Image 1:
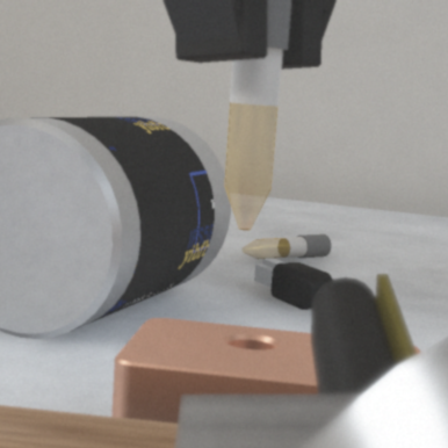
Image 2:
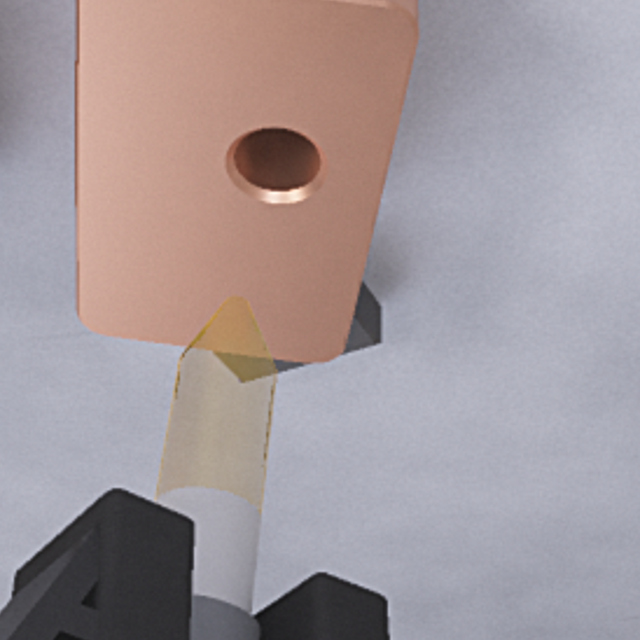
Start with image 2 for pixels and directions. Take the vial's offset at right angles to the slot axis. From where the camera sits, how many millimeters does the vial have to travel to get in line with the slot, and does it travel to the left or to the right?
2 mm, to the right
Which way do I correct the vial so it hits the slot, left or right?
right
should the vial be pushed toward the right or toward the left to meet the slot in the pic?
toward the right
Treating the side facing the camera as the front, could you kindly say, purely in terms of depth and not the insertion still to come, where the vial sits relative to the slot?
In front of it
